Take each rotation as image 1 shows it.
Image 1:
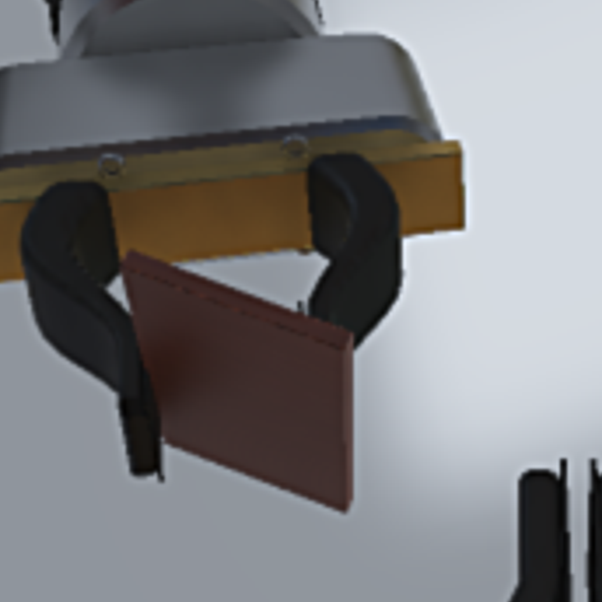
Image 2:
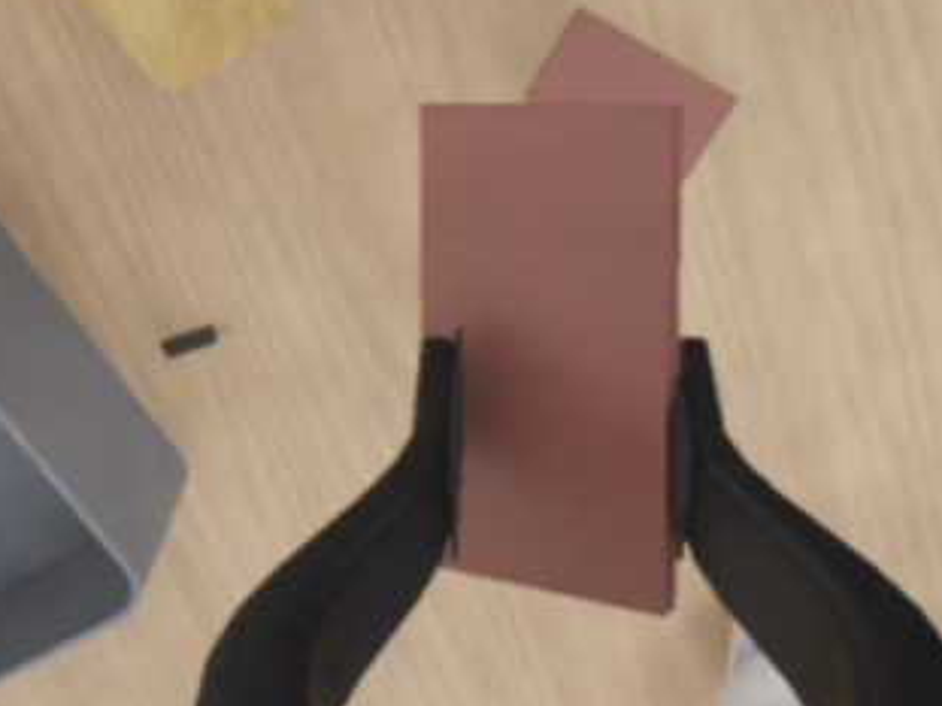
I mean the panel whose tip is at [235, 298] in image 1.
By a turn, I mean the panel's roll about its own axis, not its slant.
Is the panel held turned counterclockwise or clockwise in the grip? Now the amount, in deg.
Clockwise, 32°

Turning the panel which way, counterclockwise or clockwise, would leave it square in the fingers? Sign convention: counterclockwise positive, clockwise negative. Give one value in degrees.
32
